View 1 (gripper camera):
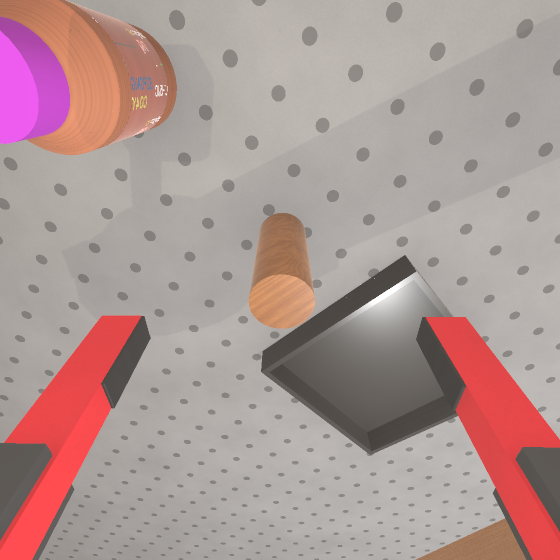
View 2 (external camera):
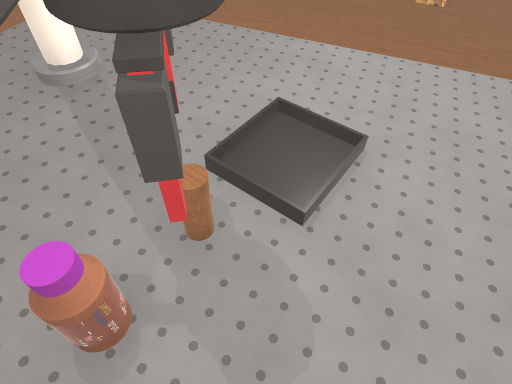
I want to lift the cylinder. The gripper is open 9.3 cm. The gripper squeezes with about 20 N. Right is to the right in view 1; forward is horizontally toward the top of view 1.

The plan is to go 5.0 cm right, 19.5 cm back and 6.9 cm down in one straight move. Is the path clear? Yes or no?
Yes
